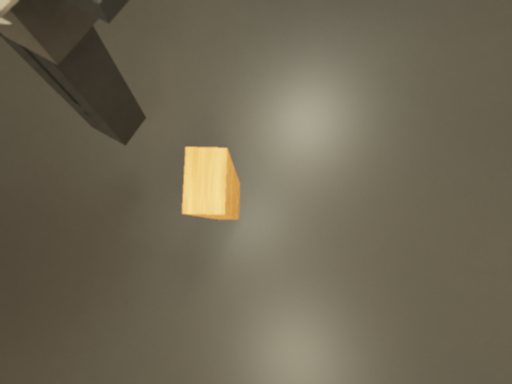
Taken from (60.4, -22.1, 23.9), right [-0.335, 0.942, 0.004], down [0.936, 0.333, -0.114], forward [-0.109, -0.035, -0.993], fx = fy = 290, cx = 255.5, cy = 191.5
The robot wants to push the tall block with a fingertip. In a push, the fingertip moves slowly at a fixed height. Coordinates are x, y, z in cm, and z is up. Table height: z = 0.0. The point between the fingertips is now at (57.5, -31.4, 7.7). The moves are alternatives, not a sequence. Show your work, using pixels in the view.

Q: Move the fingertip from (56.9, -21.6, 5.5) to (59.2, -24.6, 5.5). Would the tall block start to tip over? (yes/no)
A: Center of mass: (220, 194)
Path: (279, 176) to (224, 193)
The push is 5.5 cm up, and the edge of the base is 1.0 cm past the center of mass.
Tipping takes table friction over about 0.2, and most tables have more.
Answer: yes

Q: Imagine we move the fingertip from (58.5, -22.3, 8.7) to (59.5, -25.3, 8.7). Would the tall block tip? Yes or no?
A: Center of mass: (220, 194)
Path: (263, 189) to (203, 187)
The push is 8.7 cm up, and the edge of the base is 0.9 cm past the center of mass.
Tipping takes table friction over about 0.1, and most tables have more.
Answer: Yes

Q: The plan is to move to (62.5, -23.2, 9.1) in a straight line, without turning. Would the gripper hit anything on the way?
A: Path of the gripper's tip: (120, 123) to (219, 256)
Height above the table: 7.7 cm to 9.1 cm
After 4.9 cm, a finger hits the tall block at (185, 159).
Answer: Yes
